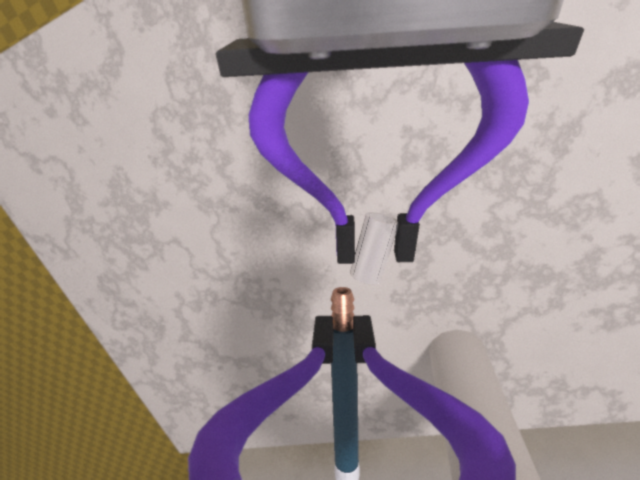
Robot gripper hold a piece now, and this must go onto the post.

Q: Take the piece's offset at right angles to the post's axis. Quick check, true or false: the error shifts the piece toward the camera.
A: False
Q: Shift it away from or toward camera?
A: Toward
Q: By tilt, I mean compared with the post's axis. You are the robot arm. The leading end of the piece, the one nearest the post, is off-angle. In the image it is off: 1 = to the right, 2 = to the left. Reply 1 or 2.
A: 2
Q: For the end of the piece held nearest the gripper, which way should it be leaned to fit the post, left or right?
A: left
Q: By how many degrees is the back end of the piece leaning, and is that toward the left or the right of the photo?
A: 14.9°, toward the right.
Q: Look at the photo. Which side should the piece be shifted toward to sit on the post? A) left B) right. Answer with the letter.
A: A
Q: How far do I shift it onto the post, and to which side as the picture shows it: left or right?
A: 9.2 mm to the left
